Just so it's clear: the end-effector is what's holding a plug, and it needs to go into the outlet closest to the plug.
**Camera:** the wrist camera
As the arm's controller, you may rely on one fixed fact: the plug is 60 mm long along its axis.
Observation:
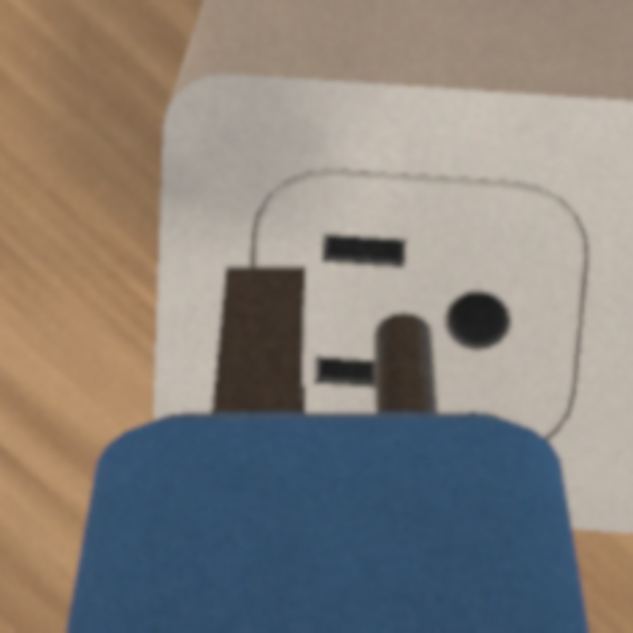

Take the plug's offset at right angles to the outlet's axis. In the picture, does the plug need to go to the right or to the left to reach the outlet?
It needs to go to the right.
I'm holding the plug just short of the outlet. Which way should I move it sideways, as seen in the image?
Right.
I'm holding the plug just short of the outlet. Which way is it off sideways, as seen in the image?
Left.
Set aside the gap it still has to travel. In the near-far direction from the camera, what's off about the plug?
It's too near the camera.
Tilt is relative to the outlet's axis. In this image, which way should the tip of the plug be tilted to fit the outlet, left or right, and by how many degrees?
Right, 2.7 degrees
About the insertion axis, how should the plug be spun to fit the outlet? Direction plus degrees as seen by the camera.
CW 2.5°
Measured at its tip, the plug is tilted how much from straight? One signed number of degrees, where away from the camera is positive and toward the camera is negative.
-11.0°
